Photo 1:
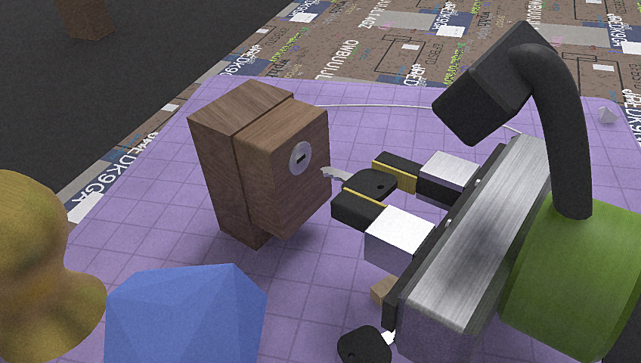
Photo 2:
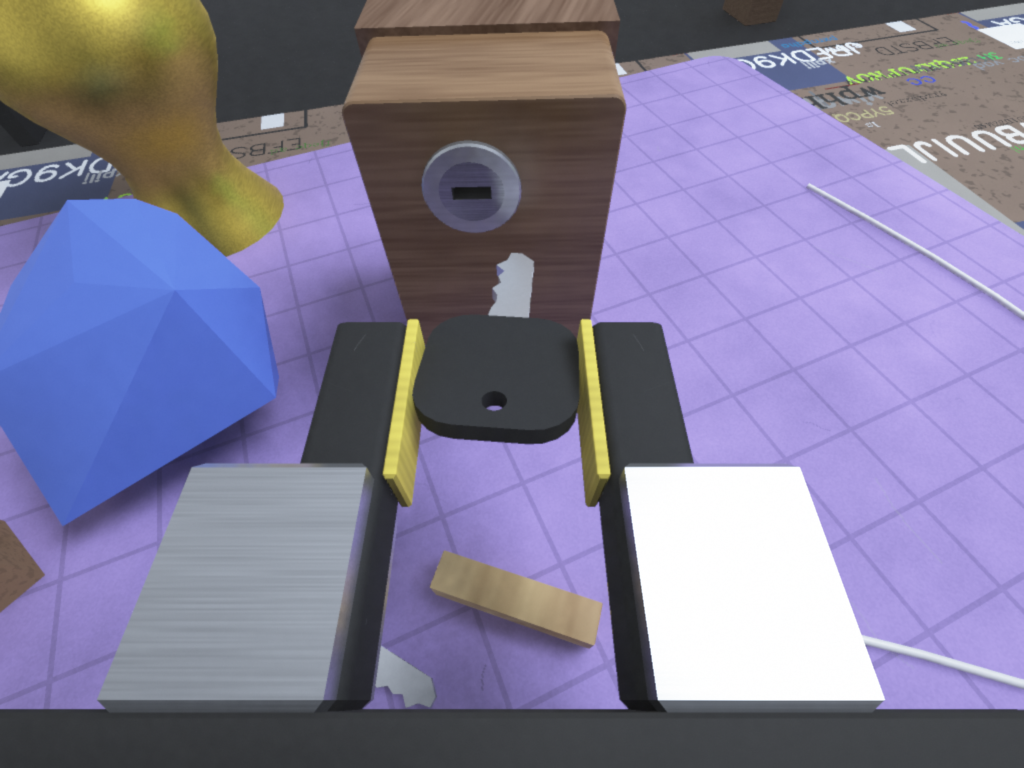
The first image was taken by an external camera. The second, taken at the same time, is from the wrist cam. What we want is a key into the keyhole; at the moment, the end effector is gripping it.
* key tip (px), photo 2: (516, 258)
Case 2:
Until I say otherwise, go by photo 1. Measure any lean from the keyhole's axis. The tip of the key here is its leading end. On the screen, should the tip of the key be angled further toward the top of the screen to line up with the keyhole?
Yes
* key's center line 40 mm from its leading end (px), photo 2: (497, 387)
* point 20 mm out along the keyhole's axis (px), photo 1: (328, 170)
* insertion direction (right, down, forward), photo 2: [0.00, -0.83, 0.56]
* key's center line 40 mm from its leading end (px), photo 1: (374, 187)
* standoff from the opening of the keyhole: 7 mm
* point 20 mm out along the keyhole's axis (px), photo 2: (466, 257)
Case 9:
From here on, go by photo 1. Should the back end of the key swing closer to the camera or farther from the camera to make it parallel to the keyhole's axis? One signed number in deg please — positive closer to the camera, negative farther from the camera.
-11
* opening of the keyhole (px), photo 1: (301, 158)
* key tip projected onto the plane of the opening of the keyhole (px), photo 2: (516, 237)
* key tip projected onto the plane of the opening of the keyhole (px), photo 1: (312, 166)
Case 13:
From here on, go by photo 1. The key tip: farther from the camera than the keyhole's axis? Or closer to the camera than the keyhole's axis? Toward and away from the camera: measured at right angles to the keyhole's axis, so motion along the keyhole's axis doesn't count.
farther
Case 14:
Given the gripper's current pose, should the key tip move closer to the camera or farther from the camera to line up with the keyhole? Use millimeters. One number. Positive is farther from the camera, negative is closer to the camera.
-15
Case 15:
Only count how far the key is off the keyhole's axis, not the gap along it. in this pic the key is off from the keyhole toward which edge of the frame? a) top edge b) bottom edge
b
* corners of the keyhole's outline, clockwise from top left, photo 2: (451, 187), (491, 186), (491, 198), (452, 199)
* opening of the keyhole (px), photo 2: (471, 193)
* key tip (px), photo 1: (321, 170)
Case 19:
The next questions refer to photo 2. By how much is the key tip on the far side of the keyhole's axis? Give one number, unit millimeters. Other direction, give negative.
11
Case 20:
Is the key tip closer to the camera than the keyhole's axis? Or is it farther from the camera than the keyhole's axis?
farther
